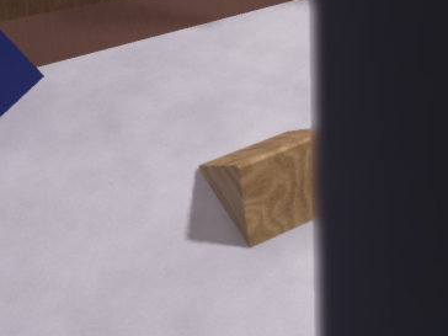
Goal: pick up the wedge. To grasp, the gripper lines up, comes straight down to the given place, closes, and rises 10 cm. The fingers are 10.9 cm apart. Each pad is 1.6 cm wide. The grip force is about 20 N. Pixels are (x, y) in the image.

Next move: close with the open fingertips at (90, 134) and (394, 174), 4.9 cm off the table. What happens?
The fingers miss it, and close on air.
